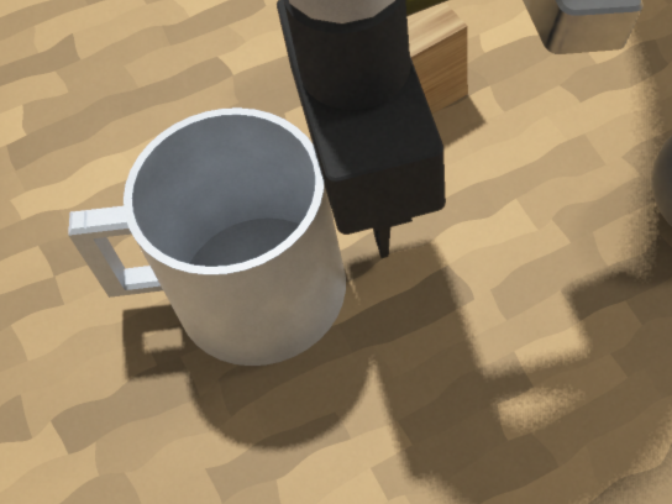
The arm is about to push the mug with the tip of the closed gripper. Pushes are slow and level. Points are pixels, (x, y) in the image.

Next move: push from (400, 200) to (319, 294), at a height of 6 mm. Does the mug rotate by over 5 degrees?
Yes
